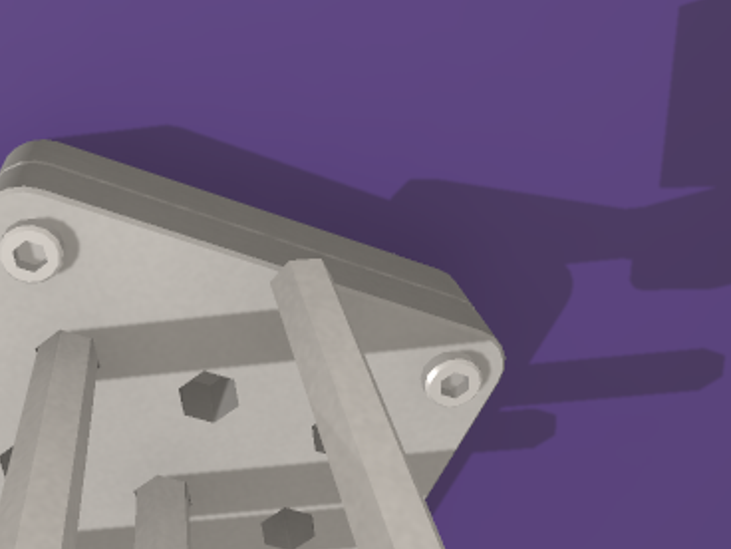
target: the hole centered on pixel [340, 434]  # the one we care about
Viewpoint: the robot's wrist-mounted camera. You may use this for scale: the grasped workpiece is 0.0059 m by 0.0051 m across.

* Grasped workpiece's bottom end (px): (300, 277)
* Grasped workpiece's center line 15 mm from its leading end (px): (350, 412)
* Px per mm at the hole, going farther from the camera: 7.7
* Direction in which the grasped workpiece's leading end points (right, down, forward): [-0.17, -0.65, 0.74]
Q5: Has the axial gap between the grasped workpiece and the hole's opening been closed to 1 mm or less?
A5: Yes
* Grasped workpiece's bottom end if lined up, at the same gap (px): (342, 440)
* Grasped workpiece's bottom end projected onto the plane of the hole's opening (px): (298, 272)
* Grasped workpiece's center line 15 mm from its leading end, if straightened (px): (333, 372)
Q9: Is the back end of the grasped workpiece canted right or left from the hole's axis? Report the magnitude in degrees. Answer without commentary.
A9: 1 degree right
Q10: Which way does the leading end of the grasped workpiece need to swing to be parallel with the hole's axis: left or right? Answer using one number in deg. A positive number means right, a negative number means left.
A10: 1
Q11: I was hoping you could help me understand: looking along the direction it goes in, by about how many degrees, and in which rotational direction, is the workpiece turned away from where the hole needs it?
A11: 19° counterclockwise
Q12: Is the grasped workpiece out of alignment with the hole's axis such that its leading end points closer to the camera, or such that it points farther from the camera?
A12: Closer
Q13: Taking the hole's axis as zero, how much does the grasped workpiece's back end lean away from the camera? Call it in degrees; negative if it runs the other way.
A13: 18
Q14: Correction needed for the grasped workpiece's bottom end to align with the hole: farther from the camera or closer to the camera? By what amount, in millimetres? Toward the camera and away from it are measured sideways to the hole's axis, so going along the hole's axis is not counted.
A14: 19.5 mm farther
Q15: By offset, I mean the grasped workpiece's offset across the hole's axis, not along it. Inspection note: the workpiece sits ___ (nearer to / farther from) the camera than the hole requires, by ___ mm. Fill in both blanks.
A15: Nearer to, 19.5 mm
